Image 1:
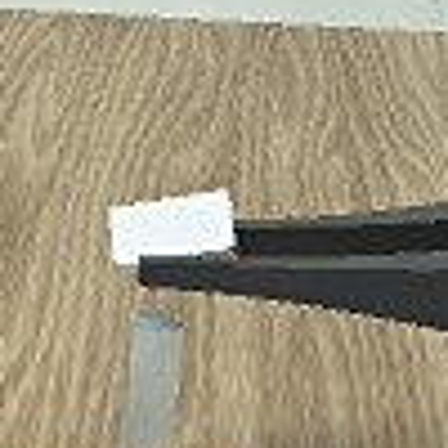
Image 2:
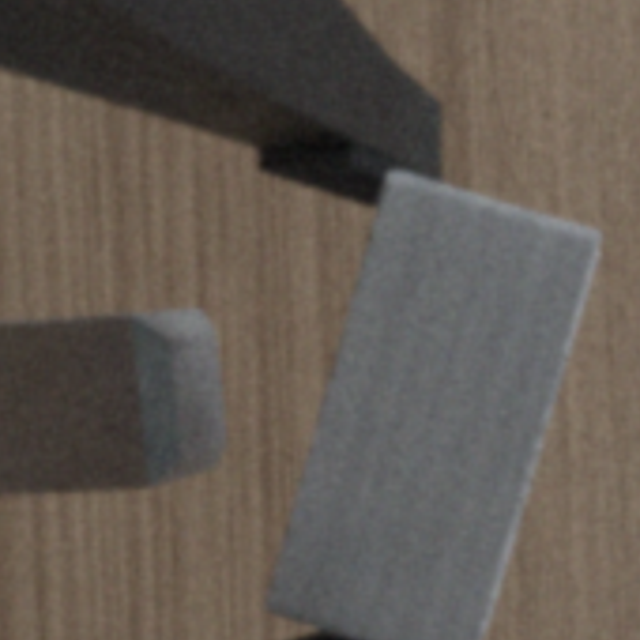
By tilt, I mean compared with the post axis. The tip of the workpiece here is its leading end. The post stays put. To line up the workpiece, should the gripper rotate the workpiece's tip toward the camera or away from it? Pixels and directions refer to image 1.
Rotate the tip 19.8° away from the camera.
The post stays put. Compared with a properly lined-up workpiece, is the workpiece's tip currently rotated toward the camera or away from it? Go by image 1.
The tip is rotated 19.8° toward the camera.
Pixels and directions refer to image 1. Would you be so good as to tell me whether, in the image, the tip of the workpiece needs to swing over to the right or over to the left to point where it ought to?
It needs to swing 11.9° over to the left.
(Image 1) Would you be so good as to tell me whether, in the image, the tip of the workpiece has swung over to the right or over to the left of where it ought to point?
It has swung 11.9° over to the right.
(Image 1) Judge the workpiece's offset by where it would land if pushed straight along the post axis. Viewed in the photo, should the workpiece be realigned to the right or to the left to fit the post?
Left
